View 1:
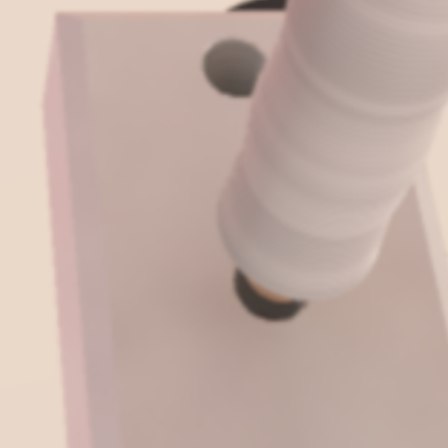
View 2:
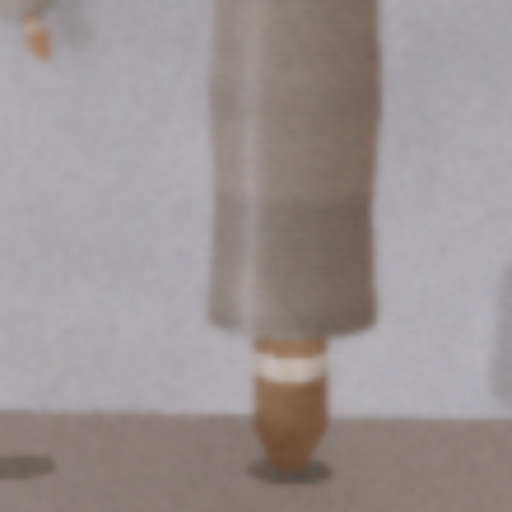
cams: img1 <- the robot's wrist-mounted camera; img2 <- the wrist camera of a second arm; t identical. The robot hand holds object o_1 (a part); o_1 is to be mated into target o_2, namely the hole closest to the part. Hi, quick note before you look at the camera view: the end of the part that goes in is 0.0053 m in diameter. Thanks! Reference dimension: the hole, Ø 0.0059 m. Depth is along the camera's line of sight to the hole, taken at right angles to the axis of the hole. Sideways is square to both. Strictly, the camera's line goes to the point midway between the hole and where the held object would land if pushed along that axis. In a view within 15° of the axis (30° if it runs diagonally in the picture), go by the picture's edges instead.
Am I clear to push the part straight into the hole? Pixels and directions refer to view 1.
Yes. It's lined up and straight, so push it straight in.
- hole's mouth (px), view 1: (270, 284)
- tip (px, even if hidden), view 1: (271, 285)
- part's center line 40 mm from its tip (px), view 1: (384, 15)
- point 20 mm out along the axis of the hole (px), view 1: (320, 166)
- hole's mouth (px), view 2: (291, 470)
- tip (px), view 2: (289, 468)
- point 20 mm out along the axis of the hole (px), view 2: (295, 196)
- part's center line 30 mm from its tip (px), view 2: (295, 52)
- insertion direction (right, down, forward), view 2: [-0.01, 0.99, 0.16]
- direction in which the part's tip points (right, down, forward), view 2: [-0.01, 0.99, 0.16]
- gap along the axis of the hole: 0.0002 m
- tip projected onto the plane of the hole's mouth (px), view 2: (289, 470)
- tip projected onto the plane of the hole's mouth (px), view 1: (271, 286)
